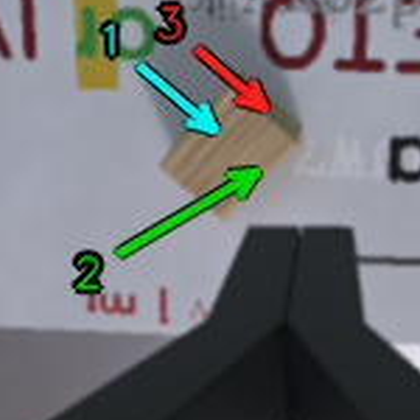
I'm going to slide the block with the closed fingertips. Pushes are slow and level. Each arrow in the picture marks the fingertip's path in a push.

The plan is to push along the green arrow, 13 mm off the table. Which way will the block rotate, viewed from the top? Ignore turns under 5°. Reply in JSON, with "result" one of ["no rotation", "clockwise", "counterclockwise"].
{"result": "counterclockwise"}

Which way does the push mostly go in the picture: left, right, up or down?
right

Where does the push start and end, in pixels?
From (120, 252) to (255, 173)
